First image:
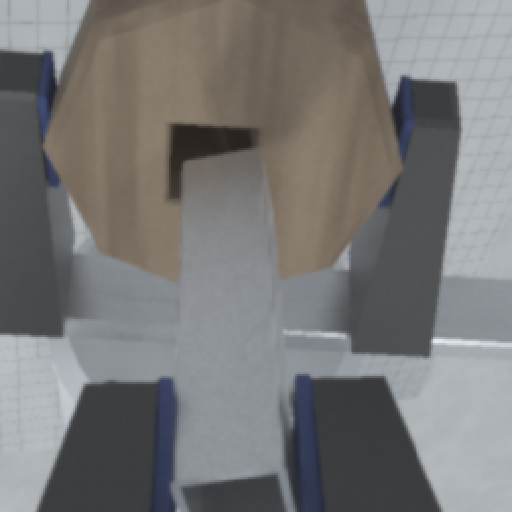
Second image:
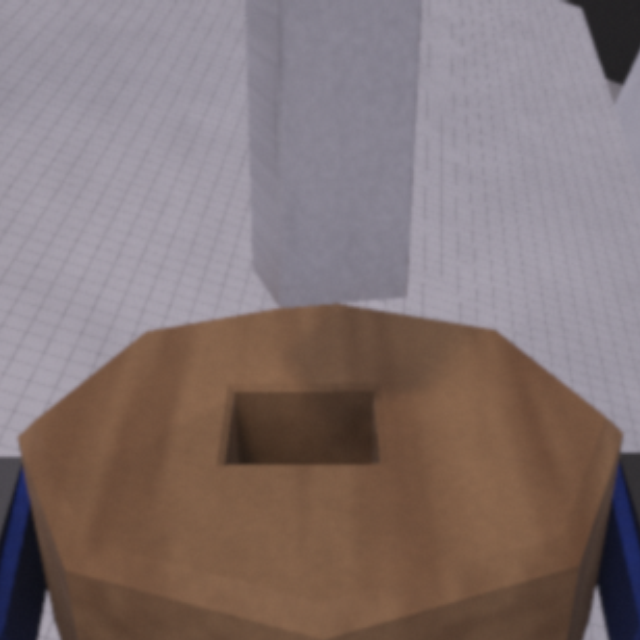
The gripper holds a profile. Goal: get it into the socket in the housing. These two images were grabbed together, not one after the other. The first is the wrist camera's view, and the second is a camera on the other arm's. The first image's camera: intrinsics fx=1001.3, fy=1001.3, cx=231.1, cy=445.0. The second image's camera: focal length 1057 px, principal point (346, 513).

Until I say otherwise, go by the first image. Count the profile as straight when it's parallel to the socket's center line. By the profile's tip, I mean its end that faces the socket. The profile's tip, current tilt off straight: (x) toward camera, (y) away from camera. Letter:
y
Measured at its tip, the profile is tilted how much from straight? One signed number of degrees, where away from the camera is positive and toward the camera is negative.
+4°
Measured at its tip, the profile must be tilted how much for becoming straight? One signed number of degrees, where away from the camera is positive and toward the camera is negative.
-4°
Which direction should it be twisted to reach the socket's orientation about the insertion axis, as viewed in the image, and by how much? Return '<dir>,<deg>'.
clockwise,15
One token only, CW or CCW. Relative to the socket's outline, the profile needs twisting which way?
CW
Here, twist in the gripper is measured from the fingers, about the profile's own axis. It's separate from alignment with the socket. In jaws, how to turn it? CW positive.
+10°
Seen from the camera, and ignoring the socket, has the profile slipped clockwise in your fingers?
No
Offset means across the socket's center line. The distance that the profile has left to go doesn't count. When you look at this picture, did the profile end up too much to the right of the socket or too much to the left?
right
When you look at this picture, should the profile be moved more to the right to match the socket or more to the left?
left
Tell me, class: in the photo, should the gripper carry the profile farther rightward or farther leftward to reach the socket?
It should carry it farther leftward.
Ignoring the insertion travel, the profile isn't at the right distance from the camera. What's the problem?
It's too close to the camera.
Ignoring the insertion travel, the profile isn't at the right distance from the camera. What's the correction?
Move it farther from the camera.
